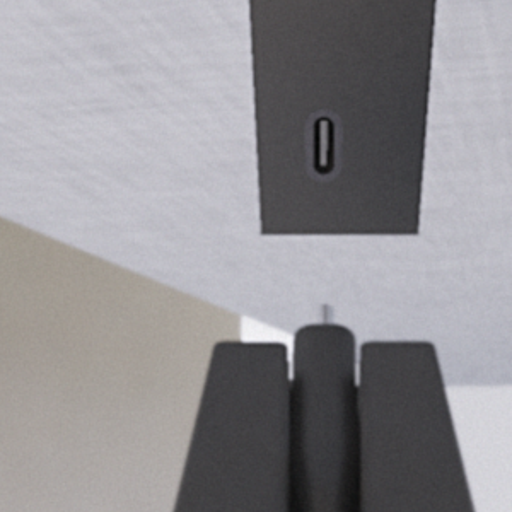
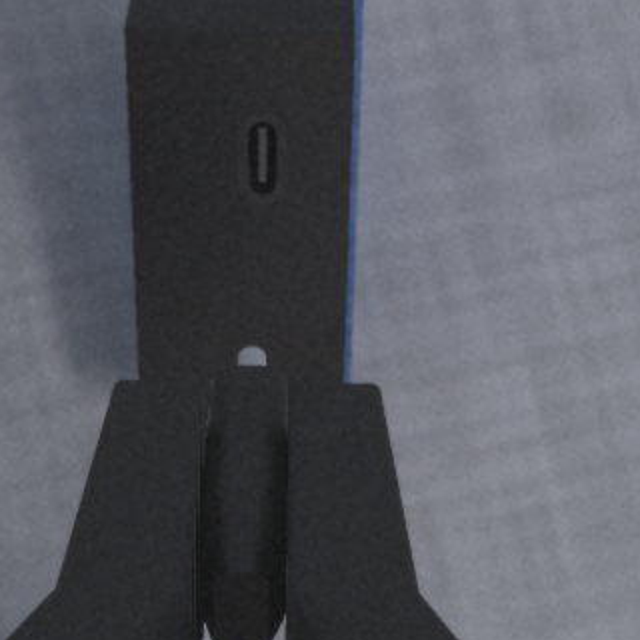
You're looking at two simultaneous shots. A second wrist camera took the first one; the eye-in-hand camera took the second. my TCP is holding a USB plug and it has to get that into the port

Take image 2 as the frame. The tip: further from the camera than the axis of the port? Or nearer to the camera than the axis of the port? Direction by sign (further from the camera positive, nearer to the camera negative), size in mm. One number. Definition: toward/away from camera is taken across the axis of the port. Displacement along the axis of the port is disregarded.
0.1
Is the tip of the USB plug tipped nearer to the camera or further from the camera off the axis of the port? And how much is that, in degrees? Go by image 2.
0°
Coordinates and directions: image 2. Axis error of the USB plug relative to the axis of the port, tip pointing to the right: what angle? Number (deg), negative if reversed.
0
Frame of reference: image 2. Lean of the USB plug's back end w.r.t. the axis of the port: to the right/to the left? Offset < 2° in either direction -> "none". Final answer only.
none
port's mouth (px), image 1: (323, 146)
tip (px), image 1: (323, 332)
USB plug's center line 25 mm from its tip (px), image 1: (324, 494)
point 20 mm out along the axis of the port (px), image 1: (323, 223)
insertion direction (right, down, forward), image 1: [0.00, -0.72, 0.70]
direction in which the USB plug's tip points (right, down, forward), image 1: [0.00, -0.72, 0.70]
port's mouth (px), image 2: (262, 158)
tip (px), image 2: (252, 383)
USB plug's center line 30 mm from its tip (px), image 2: (241, 605)
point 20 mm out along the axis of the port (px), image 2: (258, 252)
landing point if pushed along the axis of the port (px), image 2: (262, 159)
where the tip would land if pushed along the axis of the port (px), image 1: (323, 145)
